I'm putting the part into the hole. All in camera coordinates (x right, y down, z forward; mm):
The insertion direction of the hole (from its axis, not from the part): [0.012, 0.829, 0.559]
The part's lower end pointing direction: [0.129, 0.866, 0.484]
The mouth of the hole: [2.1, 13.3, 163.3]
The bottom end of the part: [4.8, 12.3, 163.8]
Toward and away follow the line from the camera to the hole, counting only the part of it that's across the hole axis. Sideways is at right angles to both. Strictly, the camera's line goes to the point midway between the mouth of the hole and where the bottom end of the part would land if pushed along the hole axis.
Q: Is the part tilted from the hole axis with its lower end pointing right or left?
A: Right
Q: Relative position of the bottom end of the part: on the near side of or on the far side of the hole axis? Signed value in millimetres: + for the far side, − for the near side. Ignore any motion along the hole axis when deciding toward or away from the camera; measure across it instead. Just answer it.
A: 1.0
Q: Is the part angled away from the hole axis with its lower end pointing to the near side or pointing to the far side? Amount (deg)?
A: Near side, 5°
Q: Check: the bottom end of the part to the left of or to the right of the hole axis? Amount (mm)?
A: Right, 2.7 mm
